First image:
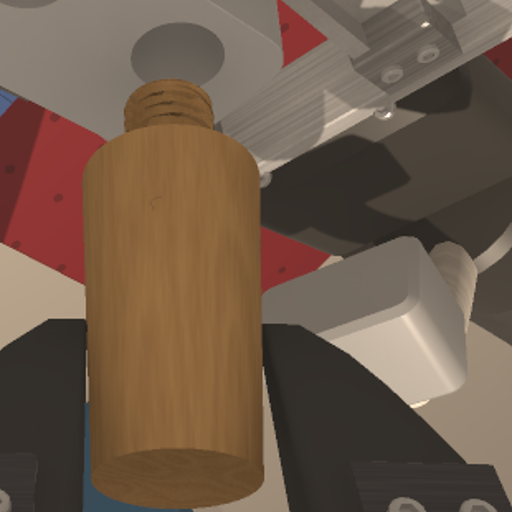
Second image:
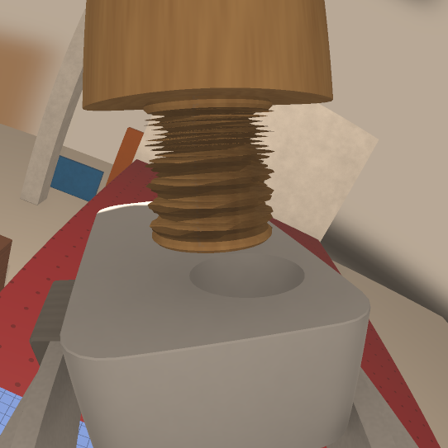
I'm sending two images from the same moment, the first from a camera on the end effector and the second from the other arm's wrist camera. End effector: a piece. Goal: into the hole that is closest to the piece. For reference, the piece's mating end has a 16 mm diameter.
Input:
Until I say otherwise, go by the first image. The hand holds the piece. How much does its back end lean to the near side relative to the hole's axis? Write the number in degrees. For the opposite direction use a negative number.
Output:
+1.0

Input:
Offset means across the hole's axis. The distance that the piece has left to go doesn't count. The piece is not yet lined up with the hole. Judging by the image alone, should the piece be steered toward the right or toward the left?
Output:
Toward the right

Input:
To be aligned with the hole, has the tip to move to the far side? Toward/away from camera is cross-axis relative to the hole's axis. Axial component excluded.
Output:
no

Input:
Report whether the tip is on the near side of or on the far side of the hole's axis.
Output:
far side

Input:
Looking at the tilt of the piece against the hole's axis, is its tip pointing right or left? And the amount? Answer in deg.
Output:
right, 0.4°
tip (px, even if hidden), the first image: (168, 108)
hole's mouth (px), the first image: (177, 58)
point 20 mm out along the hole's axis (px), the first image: (181, 145)
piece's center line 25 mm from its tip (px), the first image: (171, 222)
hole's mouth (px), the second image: (247, 272)
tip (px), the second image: (212, 235)
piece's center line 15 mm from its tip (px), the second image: (208, 117)
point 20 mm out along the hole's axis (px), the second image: (245, 129)
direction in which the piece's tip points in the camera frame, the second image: [0.02, 0.91, 0.42]
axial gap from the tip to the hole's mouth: 0.7 cm
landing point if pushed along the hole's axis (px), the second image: (214, 282)
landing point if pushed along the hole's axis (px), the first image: (167, 80)
